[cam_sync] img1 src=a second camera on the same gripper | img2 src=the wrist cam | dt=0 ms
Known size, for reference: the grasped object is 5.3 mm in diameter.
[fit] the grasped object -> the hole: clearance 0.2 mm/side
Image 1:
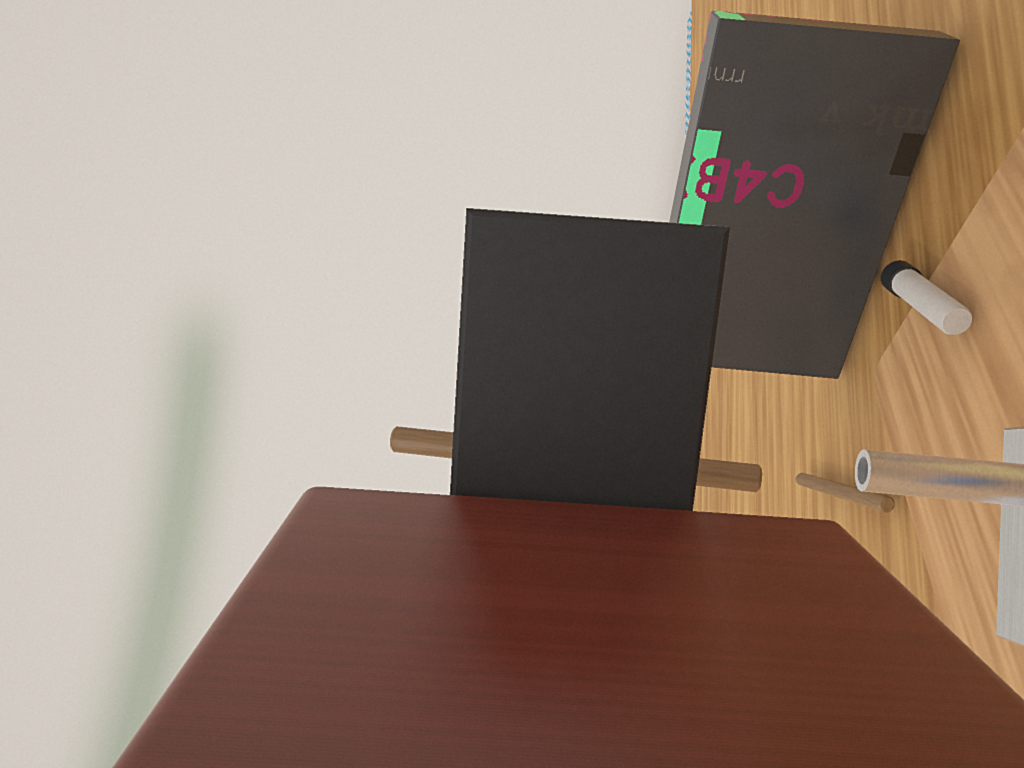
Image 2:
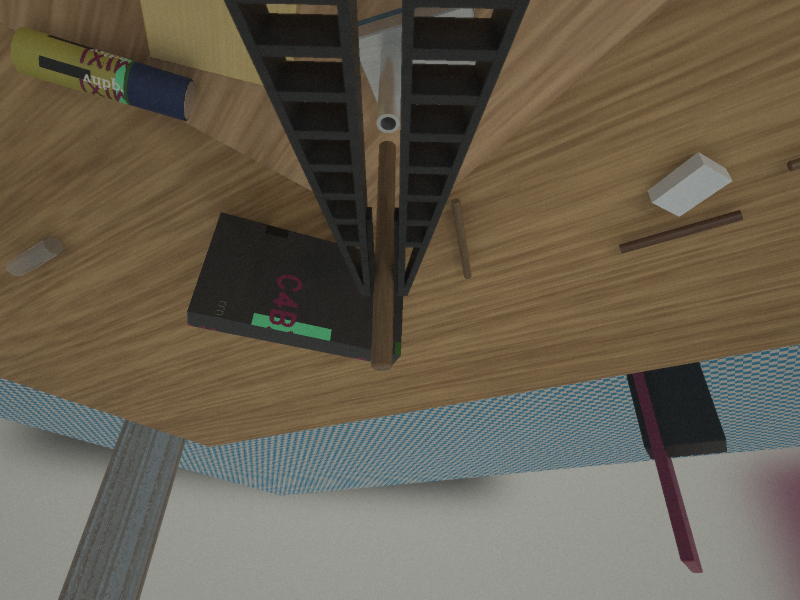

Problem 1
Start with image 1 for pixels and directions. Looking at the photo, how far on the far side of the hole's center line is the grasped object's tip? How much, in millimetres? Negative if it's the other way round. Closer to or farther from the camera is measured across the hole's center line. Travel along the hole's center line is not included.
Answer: -9.4
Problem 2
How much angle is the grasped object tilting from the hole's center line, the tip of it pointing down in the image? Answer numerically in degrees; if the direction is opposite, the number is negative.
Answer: 0.9
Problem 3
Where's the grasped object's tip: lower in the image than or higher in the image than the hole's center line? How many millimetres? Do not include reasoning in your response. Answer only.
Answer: 3.4 mm lower
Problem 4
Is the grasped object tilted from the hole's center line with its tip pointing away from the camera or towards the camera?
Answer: towards
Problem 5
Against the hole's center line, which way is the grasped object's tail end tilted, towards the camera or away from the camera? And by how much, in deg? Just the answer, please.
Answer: 4.5° away
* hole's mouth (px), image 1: x=862, y=470
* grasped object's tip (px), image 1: x=760, y=478
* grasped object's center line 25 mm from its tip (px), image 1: x=627, y=464
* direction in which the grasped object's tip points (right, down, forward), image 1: [0.98, 0.09, -0.15]
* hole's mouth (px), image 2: x=388, y=123
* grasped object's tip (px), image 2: x=387, y=145
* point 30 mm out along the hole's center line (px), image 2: x=385, y=186
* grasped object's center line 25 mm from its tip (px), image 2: x=385, y=211
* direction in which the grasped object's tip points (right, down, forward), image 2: [0.01, -0.91, 0.42]
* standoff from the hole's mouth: 22.2 mm
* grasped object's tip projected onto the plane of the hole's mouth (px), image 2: x=389, y=99
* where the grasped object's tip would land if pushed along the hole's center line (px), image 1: x=880, y=489
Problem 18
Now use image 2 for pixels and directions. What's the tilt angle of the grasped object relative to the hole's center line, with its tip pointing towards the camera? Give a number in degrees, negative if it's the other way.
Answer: 4.5
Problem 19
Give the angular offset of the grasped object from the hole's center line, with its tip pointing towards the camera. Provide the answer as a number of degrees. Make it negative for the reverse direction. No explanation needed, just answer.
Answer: 4.5
